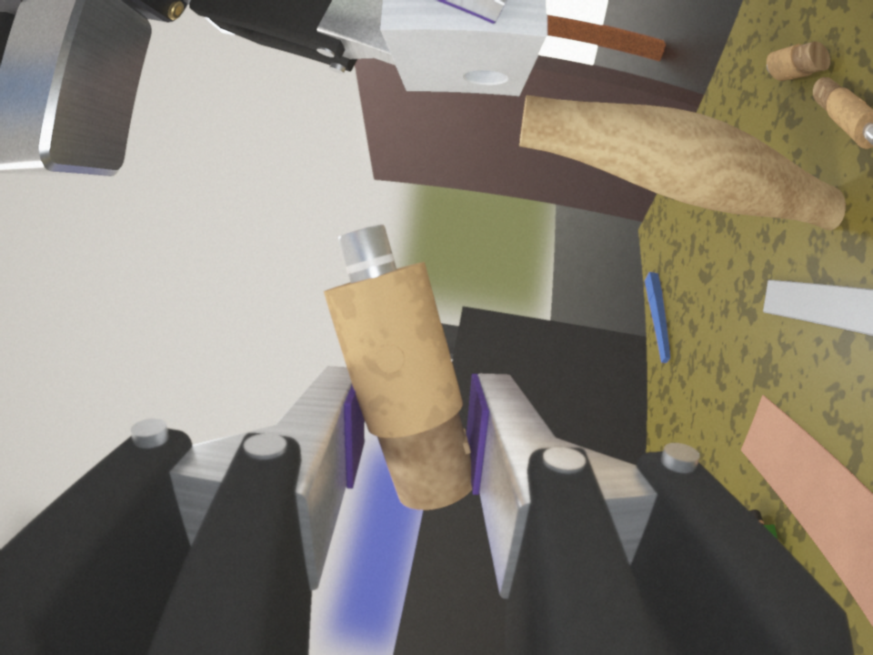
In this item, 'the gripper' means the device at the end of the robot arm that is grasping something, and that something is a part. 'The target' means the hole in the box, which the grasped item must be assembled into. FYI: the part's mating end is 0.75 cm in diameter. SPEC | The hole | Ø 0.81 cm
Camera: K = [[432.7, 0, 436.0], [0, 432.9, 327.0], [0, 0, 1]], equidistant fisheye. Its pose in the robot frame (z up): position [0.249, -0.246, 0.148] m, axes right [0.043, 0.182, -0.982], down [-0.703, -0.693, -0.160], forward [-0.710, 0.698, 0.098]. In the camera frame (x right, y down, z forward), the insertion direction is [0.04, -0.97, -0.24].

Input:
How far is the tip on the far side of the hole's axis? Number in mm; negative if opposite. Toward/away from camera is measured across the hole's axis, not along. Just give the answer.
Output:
-16.0
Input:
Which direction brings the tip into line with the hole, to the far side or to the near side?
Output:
far side
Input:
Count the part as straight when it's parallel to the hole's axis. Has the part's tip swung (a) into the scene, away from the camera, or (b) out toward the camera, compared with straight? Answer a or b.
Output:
a
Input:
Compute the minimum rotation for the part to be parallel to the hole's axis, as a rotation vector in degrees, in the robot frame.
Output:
[-9, 15, -1]
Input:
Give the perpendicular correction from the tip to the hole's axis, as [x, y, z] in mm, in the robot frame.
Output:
[-8.4, 17.0, -17.2]
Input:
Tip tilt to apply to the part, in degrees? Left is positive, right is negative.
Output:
-17°
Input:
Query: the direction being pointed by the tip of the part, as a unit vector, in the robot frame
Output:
[0.78, 0.48, 0.39]
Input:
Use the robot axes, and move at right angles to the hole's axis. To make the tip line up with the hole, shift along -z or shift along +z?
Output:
-z
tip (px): x=361, y=230
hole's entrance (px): x=485, y=77
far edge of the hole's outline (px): x=482, y=84
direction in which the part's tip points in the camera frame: [-0.26, -0.95, -0.18]
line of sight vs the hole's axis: 70°
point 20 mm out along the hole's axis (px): x=481, y=176
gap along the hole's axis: 31.0 mm
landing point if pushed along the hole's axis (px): x=371, y=41
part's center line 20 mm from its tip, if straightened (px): x=359, y=355
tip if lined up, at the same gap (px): x=479, y=233
